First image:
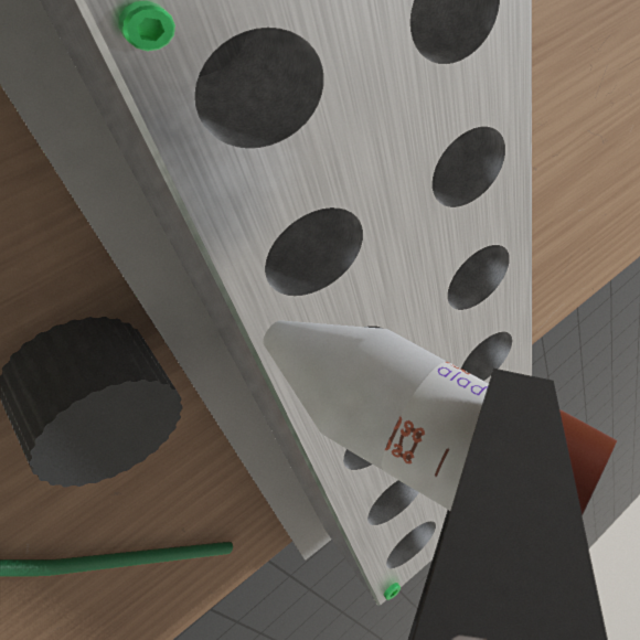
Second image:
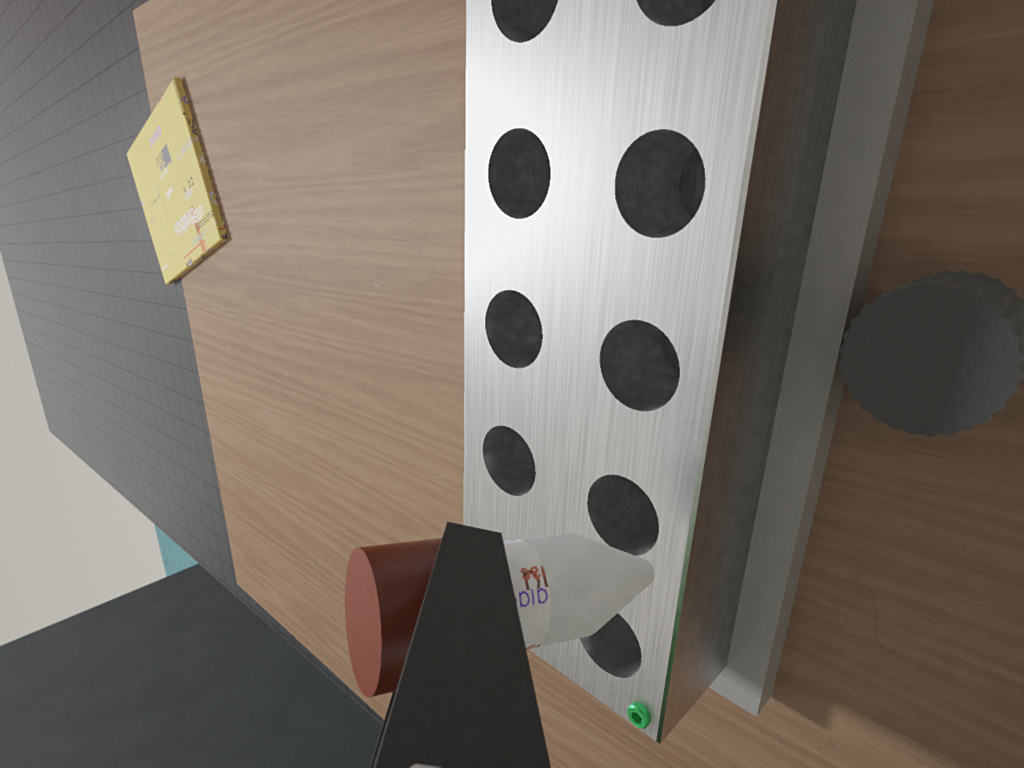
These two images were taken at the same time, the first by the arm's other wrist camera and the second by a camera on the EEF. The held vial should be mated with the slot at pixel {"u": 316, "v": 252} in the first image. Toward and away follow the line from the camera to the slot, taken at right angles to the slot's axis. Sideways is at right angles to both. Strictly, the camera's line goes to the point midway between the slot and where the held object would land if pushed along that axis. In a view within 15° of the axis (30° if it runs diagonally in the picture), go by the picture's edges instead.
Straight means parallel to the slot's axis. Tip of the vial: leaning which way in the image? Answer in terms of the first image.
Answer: Left
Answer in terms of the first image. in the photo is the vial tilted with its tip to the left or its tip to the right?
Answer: left
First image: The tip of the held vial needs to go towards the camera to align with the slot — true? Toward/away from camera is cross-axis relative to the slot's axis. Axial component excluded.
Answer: No
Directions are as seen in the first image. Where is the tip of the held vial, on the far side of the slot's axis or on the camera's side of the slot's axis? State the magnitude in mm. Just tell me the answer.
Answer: Camera's side, 4.0 mm
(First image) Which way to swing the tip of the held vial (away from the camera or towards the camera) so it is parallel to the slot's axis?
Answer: Away
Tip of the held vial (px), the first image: [273, 333]
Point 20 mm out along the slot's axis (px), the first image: [380, 321]
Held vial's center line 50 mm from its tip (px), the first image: [555, 494]
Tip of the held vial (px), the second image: [646, 571]
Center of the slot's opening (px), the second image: [621, 515]
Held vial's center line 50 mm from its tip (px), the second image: [390, 615]
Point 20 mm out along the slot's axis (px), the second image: [562, 554]
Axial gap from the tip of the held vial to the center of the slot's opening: 11.6 mm
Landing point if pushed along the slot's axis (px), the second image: [677, 546]
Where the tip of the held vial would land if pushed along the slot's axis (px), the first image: [239, 290]
